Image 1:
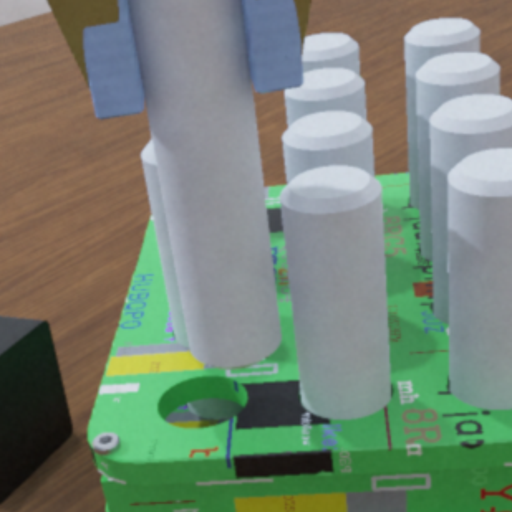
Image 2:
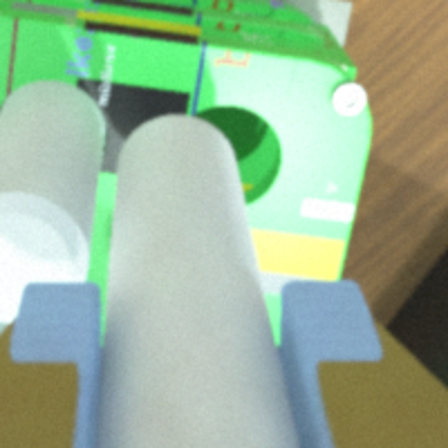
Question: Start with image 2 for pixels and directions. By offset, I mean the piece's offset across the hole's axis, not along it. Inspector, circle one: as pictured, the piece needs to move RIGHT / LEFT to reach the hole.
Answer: Right
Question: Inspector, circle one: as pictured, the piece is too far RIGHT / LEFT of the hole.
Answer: Left
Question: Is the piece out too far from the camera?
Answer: No
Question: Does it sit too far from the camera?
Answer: No.
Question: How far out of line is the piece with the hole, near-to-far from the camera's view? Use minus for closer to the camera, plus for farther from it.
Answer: -5.5 mm
